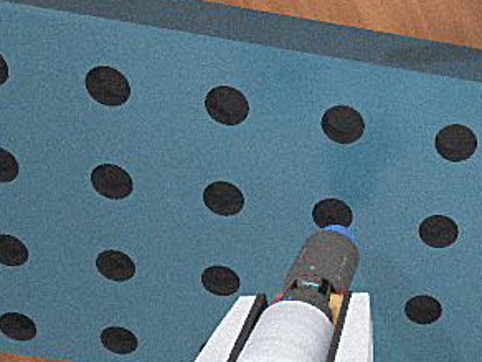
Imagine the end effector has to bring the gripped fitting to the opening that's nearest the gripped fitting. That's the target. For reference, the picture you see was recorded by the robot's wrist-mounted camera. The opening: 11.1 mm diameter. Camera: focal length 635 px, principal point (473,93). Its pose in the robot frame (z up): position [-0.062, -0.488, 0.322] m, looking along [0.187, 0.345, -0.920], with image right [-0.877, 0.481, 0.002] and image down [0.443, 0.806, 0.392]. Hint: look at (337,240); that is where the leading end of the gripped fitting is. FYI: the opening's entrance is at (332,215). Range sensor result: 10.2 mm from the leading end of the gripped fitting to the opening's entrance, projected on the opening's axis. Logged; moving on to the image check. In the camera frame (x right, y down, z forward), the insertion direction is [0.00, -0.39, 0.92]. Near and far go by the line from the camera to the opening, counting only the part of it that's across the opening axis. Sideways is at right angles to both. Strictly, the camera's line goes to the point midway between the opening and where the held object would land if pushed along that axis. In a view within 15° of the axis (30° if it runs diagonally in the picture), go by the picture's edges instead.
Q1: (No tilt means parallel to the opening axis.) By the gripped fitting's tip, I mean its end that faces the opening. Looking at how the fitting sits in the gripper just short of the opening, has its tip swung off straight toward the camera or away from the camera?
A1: Its tip has swung 2° away from the camera.
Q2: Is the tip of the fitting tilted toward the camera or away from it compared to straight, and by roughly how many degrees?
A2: Away from the camera, 2°
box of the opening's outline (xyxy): [312, 198, 352, 232]
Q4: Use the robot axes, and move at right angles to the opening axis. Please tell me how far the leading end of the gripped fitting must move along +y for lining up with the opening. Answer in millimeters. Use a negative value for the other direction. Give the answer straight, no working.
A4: -2.2
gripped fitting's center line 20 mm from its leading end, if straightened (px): (320,293)
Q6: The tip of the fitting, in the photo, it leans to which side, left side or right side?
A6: right
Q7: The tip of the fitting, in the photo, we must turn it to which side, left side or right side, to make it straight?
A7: left
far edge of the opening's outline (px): (327,231)
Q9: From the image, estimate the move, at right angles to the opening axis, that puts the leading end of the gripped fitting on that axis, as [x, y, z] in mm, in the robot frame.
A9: [2.5, -2.2, 0.0]
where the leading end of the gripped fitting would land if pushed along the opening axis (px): (344,217)
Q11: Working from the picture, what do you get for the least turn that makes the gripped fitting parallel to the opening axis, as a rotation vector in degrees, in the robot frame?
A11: [-4, -1, 0]
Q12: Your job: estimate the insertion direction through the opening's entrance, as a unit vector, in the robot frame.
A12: [0.00, 0.00, -1.00]
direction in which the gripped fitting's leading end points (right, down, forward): [0.04, -0.34, 0.94]
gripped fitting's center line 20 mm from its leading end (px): (315,288)
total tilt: 4°
